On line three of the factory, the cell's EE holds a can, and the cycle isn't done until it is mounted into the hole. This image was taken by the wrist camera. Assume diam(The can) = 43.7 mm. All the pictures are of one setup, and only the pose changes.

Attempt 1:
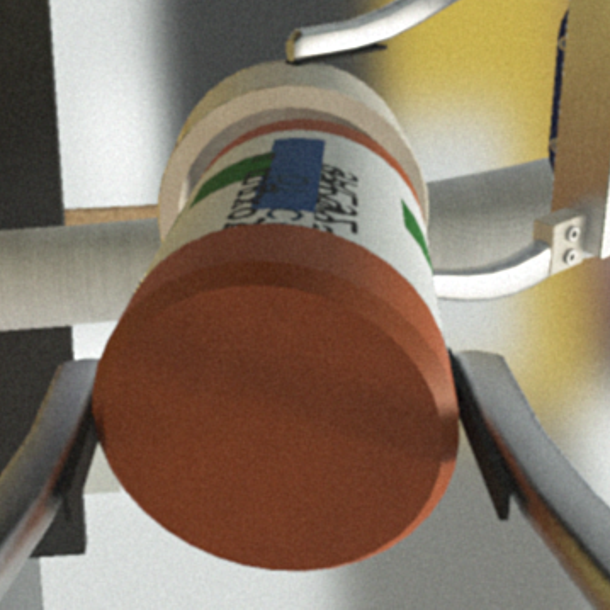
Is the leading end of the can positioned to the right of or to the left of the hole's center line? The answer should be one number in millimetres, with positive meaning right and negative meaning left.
2.6

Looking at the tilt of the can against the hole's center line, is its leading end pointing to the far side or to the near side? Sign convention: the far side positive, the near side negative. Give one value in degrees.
-0.2

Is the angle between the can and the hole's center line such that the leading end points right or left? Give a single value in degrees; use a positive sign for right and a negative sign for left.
5.4
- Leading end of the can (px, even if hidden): (304, 226)
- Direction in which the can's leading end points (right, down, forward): [0.19, -0.35, 0.92]

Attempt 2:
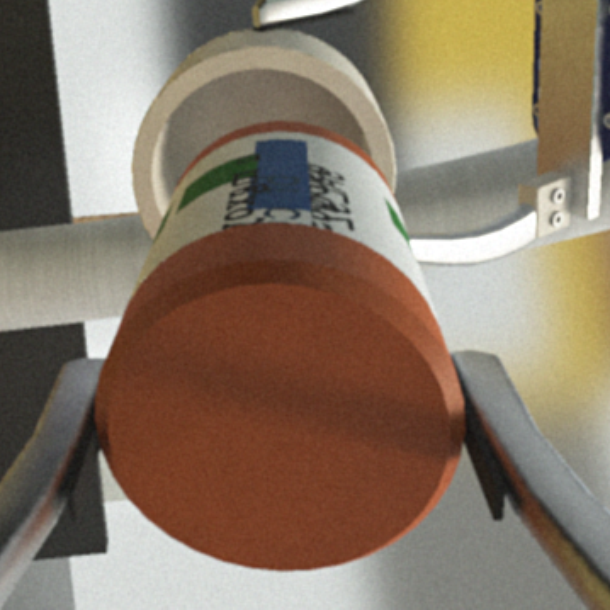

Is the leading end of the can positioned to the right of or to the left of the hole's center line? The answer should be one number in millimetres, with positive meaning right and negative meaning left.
4.8

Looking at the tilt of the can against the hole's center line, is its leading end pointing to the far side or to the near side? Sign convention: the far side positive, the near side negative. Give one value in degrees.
-0.2

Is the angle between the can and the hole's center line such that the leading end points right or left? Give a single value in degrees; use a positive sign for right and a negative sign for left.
0.4
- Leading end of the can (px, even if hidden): (281, 228)
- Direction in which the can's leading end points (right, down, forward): [0.11, -0.34, 0.93]

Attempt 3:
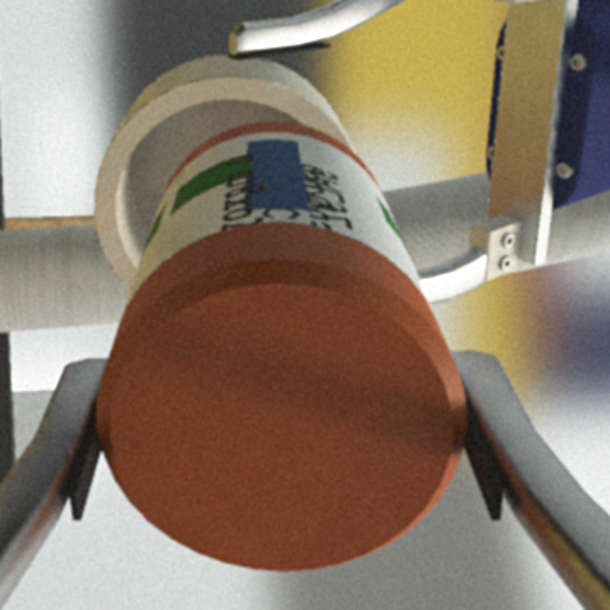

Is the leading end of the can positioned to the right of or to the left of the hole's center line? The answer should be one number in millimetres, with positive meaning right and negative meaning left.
8.2

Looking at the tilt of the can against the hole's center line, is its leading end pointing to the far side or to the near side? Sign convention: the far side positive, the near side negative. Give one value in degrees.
-0.8

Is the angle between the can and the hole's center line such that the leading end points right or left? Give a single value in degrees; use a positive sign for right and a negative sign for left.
1.9
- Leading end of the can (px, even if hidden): (271, 229)
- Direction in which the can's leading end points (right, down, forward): [0.07, -0.34, 0.94]

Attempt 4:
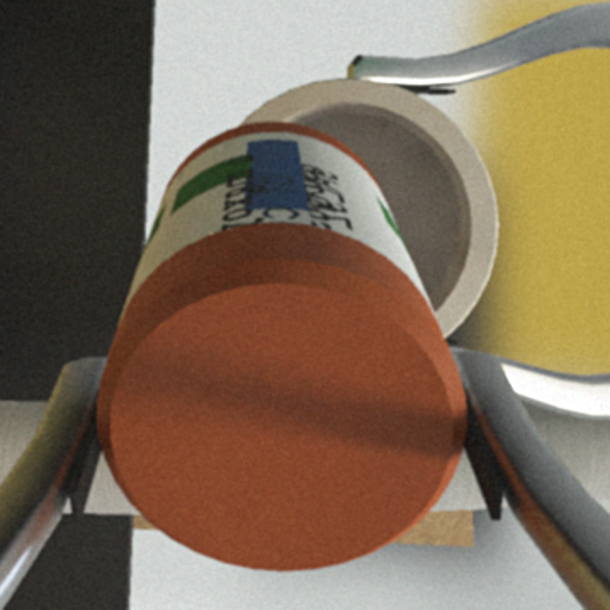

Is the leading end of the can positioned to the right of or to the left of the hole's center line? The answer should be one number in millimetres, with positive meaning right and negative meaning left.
-13.1

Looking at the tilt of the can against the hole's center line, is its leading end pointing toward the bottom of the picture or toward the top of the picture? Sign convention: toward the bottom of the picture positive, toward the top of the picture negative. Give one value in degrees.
-18.7

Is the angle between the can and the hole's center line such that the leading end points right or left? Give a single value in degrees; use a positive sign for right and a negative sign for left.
-8.4
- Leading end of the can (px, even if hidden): (271, 229)
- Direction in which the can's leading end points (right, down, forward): [0.07, -0.34, 0.94]
